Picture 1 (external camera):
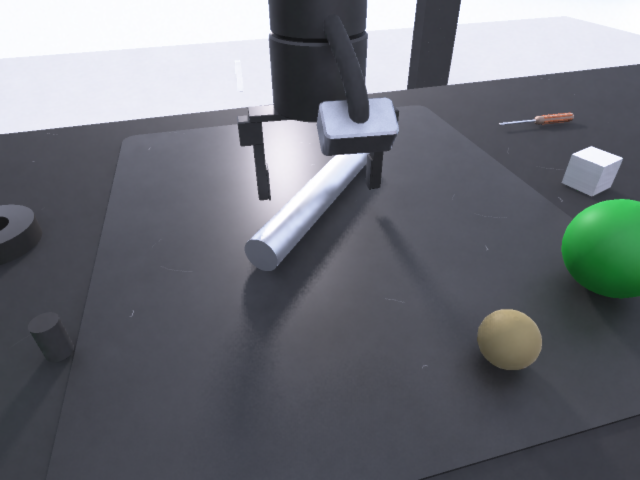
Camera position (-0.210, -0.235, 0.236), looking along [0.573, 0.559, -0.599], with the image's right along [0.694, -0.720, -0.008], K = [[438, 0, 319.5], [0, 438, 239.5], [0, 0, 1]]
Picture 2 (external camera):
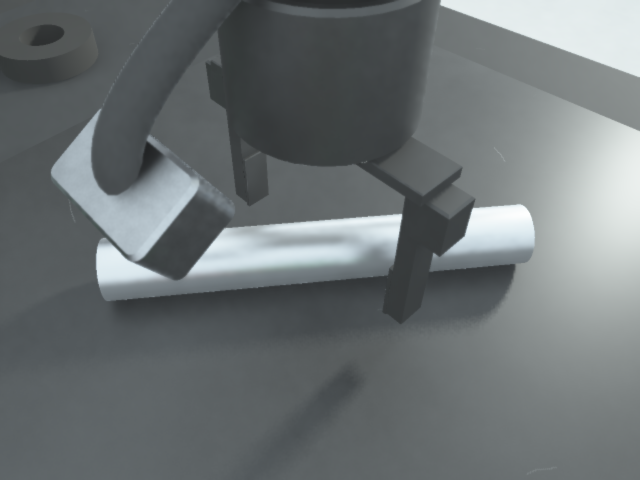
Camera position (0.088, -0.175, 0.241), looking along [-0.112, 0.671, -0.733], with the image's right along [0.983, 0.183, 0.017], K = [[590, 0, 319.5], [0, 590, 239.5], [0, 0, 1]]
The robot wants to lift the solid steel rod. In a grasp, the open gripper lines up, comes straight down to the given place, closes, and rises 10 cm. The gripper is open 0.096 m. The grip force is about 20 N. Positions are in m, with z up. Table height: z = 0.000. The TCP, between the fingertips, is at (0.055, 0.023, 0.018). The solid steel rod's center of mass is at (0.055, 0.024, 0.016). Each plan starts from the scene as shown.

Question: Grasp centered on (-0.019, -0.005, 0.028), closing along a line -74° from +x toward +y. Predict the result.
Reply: It slips out as the fingers close.

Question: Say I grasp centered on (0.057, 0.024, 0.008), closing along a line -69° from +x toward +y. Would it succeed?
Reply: Yes.
